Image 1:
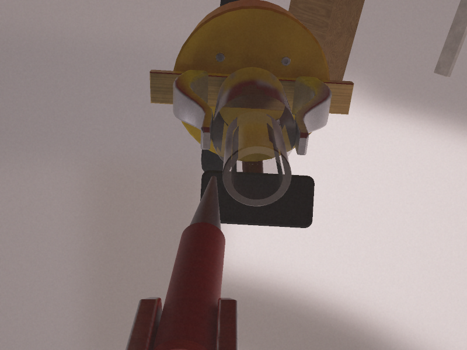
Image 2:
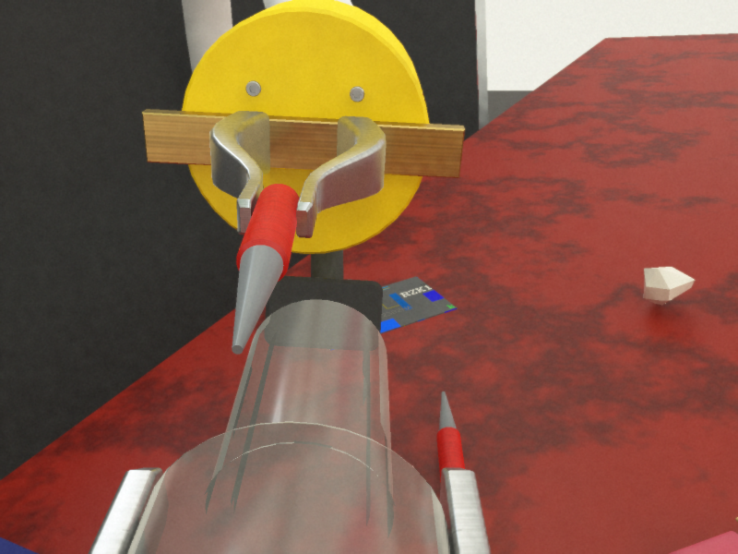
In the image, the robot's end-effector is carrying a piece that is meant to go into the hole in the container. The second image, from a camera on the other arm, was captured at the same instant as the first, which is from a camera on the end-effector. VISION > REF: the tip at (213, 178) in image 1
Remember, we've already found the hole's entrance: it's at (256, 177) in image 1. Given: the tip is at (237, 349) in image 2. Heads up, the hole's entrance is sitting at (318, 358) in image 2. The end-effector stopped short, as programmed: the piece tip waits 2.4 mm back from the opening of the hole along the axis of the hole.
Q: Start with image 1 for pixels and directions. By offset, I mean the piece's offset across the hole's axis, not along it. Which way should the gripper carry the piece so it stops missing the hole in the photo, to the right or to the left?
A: It should carry it to the right.
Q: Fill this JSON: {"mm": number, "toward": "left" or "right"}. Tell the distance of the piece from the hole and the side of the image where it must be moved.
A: {"mm": 13.6, "toward": "right"}
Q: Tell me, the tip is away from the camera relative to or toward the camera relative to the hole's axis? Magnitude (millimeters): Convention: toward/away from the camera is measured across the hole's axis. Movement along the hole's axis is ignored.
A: 0.3 mm toward
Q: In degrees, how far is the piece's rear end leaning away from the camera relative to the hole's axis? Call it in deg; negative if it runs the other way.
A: 0
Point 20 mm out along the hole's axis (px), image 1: (259, 210)
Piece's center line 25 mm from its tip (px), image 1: (206, 222)
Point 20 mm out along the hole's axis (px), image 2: (326, 298)
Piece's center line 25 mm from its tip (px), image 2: (257, 279)
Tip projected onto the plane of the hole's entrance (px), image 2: (234, 357)
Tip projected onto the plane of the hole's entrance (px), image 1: (214, 174)
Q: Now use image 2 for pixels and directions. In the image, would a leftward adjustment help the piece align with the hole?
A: No
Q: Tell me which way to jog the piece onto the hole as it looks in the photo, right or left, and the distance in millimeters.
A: Right, 13.2 millimeters
